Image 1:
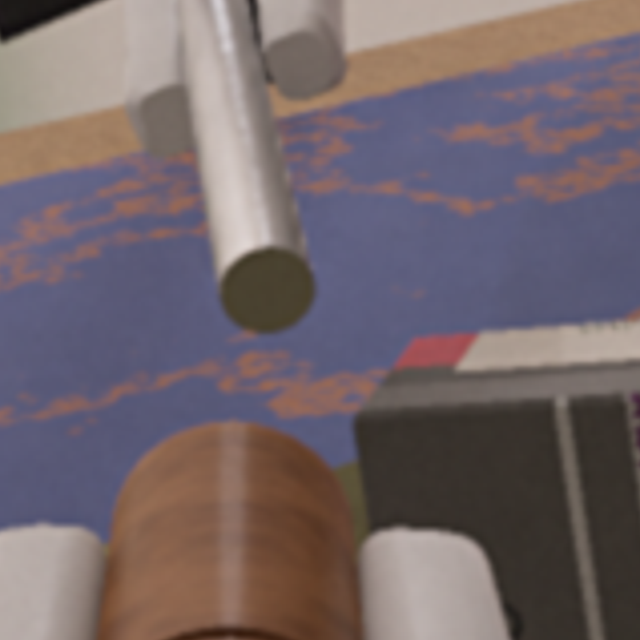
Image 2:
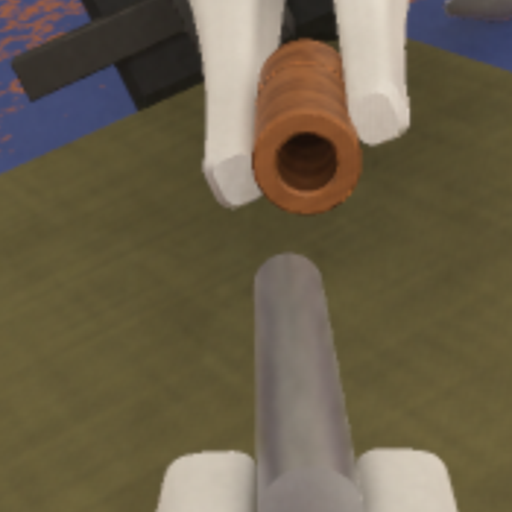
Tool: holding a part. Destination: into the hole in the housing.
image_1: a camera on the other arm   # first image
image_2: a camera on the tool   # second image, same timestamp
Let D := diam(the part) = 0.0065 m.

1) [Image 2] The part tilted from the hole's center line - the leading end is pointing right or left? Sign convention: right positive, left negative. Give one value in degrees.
-2

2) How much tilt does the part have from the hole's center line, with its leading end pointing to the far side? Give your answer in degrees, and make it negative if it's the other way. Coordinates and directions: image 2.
8

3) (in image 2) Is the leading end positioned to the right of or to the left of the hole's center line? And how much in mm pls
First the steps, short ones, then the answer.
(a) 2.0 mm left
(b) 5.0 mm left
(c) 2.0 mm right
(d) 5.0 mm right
Leading end at (288, 287), hole at (306, 164)
Gap along the axis ≈ 35.6 mm
Pushed straight in, it lands at (289, 170)
Its miss has a component of 17.3 px left
Scale that way ≈ 8.77 px/mm
Offset = 17.3 / 8.77 = 2.0 mm
So: a

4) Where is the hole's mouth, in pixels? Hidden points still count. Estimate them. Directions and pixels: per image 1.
(232, 531)

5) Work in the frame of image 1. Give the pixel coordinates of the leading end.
(267, 290)

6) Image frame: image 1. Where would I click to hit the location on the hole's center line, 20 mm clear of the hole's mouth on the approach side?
(234, 382)

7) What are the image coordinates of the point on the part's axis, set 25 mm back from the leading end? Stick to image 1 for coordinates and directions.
(238, 144)

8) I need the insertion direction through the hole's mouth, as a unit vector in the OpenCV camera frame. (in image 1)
[0.01, 0.22, -0.98]

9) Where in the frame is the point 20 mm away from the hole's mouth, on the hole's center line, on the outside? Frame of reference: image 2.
(308, 223)

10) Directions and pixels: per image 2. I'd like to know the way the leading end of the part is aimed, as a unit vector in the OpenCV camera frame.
[-0.05, -0.13, 0.99]

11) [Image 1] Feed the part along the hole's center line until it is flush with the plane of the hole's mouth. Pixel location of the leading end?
(273, 529)

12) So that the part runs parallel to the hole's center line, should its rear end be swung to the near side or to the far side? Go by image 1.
Far side

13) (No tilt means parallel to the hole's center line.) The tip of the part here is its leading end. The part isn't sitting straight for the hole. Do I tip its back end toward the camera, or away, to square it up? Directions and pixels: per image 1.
Away
